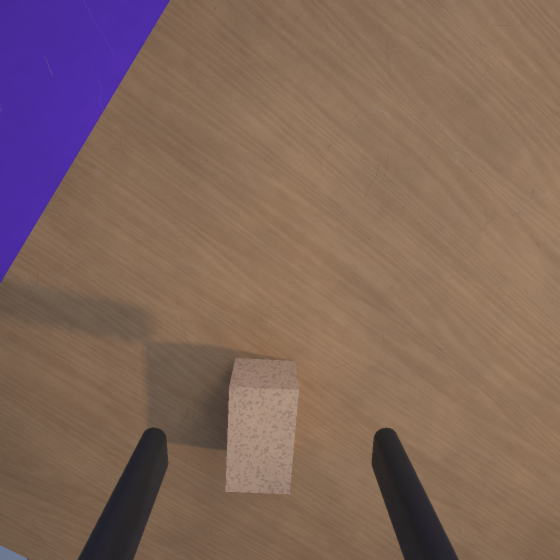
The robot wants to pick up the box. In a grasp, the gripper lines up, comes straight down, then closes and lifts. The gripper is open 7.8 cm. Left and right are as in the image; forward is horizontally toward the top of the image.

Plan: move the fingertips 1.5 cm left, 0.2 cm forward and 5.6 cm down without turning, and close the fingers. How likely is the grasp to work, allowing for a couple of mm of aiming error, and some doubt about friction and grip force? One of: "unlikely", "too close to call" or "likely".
likely

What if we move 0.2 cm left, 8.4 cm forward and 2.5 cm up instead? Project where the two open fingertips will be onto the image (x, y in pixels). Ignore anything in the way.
[108, 239] and [409, 242]

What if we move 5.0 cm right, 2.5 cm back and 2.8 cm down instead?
[295, 452] and [459, 452]

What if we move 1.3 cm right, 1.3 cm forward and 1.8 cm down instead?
[208, 394] and [394, 394]

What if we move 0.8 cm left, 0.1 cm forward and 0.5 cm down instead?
[150, 439] and [348, 439]

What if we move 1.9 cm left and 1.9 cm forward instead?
[111, 406] and [324, 407]

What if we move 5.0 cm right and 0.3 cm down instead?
[299, 443] and [497, 443]

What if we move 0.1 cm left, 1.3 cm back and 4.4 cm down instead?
[191, 410] and [345, 410]
